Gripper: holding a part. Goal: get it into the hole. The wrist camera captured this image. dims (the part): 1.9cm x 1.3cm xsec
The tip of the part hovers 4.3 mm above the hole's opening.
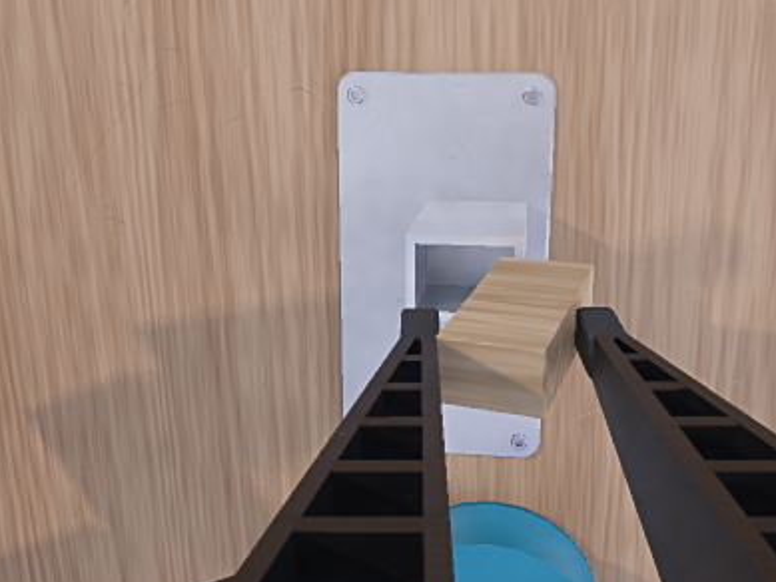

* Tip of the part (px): x=546, y=289
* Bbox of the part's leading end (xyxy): [501, 255, 594, 323]
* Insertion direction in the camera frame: [0.14, -0.28, 0.95]
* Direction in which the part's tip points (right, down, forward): [0.37, -0.39, 0.84]
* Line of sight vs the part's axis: 26 degrees
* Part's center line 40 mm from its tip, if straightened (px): x=548, y=350
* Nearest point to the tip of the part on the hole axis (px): x=462, y=284
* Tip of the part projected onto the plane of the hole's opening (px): x=546, y=284

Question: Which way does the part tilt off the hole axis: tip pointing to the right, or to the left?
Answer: Right

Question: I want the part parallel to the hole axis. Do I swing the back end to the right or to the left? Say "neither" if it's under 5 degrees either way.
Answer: Right

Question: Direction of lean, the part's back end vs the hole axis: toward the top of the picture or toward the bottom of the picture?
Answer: Down

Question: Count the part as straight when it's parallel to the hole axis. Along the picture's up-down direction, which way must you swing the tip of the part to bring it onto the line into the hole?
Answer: Downward

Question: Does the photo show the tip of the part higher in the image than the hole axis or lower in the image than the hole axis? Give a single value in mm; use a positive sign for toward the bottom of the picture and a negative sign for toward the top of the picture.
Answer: +0.5

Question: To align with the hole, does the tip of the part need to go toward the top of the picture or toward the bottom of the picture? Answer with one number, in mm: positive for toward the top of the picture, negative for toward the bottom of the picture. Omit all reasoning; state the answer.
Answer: +0.5
